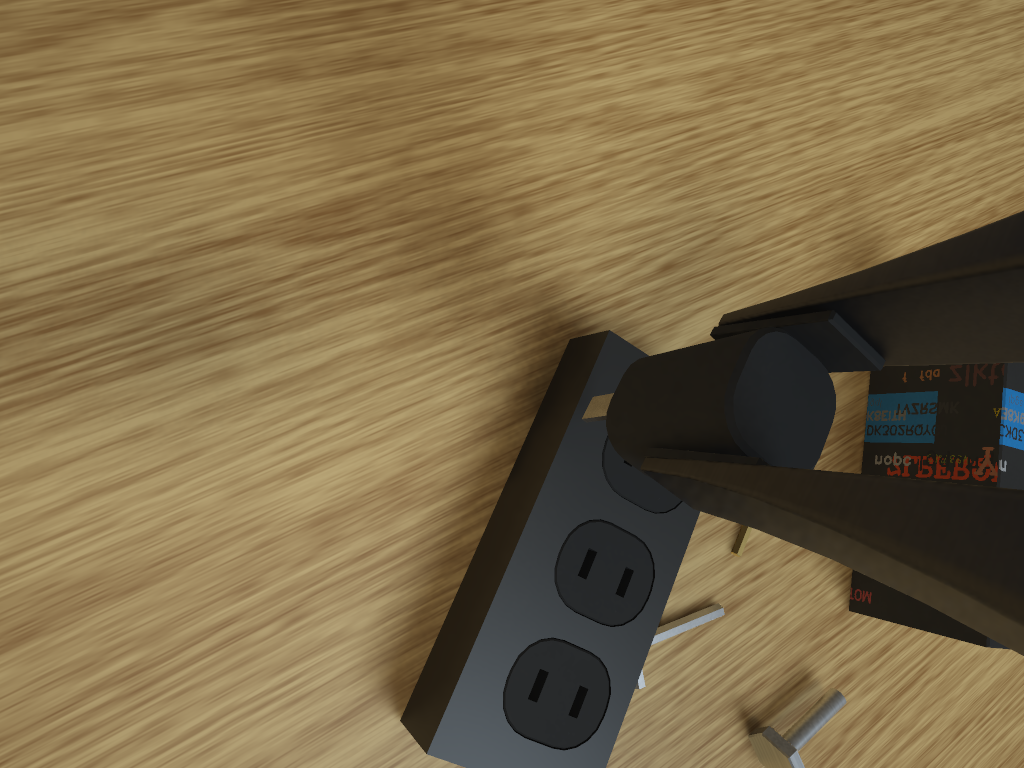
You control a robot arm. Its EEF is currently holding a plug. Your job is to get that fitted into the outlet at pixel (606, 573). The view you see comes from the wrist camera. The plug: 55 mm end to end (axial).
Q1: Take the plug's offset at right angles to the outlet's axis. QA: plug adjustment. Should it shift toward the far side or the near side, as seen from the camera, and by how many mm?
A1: Far side, 15.4 mm
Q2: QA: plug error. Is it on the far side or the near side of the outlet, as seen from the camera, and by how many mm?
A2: Near side, 15.4 mm
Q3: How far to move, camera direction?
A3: 15.4 mm away from the camera.
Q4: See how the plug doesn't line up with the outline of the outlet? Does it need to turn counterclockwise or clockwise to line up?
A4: counterclockwise
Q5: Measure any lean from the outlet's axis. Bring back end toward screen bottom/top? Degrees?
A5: Toward screen bottom, 3.7°
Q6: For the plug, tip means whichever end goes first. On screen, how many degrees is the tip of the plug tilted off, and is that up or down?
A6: 3.7°, down
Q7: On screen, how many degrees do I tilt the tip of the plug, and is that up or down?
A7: 3.7°, up
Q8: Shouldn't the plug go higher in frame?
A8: No
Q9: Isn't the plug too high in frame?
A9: Yes
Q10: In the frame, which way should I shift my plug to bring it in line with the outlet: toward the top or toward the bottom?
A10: bottom
